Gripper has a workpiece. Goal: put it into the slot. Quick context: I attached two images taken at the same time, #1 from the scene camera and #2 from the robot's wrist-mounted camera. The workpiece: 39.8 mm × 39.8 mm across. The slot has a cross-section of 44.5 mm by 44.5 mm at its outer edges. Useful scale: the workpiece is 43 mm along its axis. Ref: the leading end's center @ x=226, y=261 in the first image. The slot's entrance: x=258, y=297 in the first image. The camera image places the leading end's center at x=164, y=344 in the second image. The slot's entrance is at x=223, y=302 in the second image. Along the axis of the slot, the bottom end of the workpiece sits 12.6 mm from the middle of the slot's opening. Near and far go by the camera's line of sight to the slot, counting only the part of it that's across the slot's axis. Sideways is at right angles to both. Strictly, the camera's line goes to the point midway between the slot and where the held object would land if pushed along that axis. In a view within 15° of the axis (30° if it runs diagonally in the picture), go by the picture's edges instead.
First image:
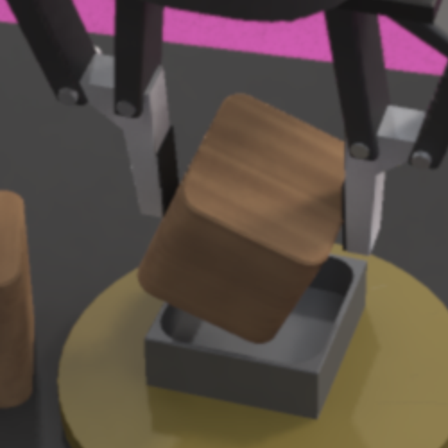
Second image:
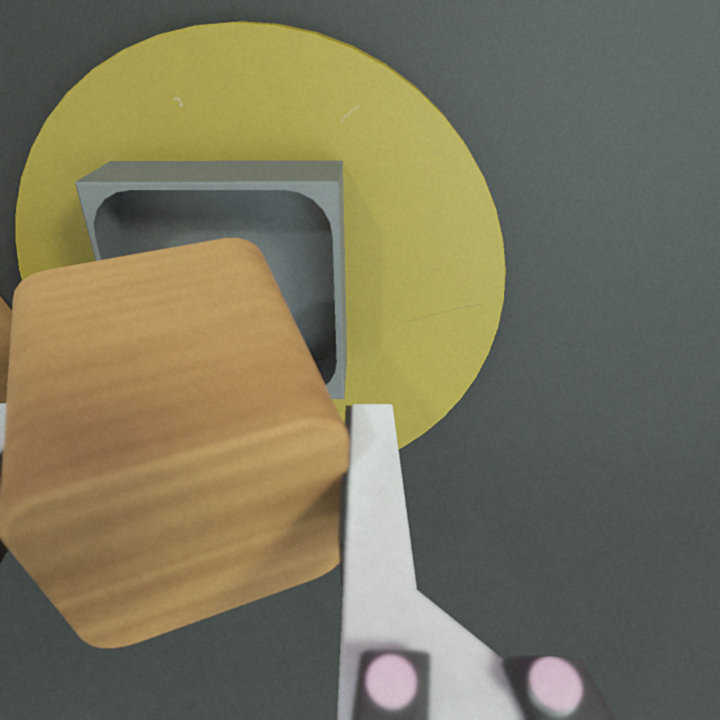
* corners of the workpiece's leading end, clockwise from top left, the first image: x=186, y=176, x=314, y=238, x=267, y=349, x=132, y=285
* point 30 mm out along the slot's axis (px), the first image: x=258, y=210
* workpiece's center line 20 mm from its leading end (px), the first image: x=248, y=223
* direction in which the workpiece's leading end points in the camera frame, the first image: [-0.39, 0.55, 0.73]
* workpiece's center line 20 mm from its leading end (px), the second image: x=181, y=423
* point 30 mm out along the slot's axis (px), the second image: x=179, y=388
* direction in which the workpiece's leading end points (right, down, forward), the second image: [-0.36, -0.65, 0.67]
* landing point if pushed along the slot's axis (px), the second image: x=183, y=312
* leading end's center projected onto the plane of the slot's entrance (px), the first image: x=226, y=297

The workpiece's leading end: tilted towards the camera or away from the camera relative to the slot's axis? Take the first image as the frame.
away

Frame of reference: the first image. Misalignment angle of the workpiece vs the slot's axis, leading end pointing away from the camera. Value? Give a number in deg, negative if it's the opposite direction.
20

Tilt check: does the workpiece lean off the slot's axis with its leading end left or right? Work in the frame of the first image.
left

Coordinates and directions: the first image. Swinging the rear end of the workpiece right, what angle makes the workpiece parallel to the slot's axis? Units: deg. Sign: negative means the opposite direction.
-17
